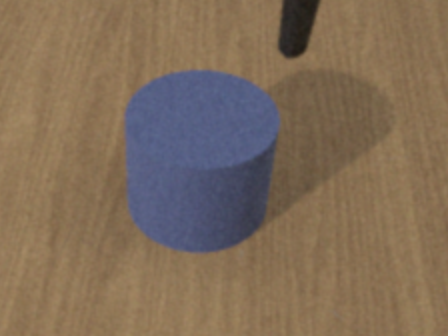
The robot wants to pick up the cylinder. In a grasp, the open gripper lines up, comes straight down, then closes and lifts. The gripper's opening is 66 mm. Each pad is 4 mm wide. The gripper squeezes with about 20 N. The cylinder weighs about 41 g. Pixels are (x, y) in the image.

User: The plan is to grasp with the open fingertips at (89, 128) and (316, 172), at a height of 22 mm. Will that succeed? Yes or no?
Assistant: Yes
